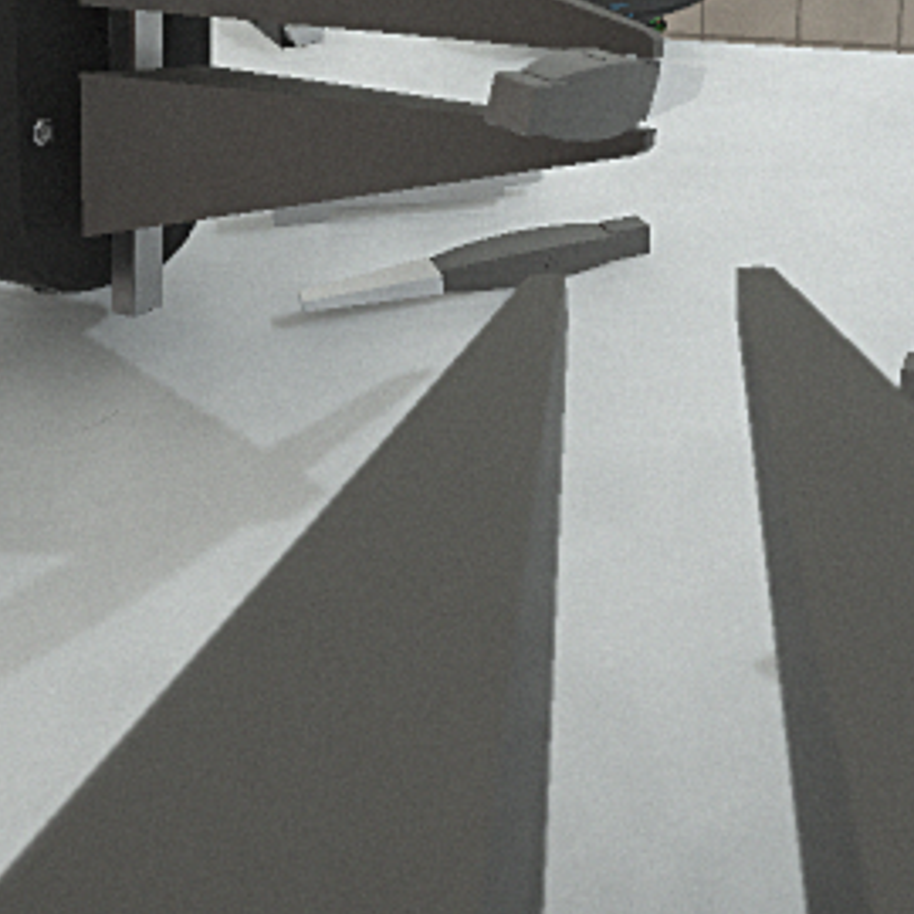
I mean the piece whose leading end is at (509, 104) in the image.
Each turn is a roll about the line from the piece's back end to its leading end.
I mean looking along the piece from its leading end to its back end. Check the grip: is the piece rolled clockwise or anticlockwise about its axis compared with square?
Clockwise

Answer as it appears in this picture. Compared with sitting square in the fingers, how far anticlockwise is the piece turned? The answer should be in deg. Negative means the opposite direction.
-10

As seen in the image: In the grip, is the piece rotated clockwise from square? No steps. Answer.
Yes
